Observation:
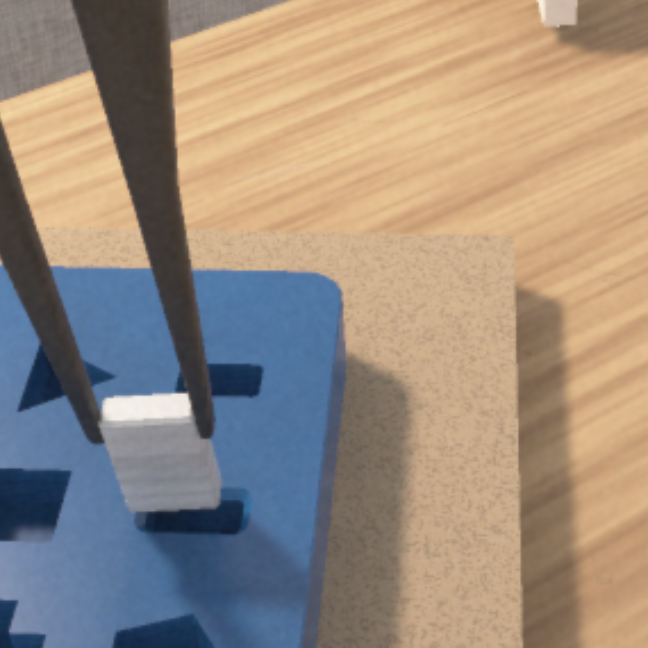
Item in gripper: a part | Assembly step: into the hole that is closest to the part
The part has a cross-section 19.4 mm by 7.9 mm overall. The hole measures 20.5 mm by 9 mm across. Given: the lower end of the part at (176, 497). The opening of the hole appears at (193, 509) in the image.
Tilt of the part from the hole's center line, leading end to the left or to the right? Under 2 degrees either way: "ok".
right

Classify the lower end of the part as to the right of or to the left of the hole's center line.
left

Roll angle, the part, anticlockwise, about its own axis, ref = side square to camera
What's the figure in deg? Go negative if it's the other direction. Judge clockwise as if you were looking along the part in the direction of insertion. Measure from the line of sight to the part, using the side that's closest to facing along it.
-21

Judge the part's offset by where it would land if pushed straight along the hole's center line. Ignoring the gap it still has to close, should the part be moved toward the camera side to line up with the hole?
Yes

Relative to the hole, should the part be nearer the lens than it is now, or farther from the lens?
Nearer

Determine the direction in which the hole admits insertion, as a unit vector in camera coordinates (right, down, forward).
[0.03, 0.79, 0.61]

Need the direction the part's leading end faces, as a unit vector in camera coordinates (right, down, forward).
[0.12, 0.77, 0.63]

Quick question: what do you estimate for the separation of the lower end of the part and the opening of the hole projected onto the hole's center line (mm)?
2.5 mm

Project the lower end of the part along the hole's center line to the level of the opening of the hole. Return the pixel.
(177, 505)
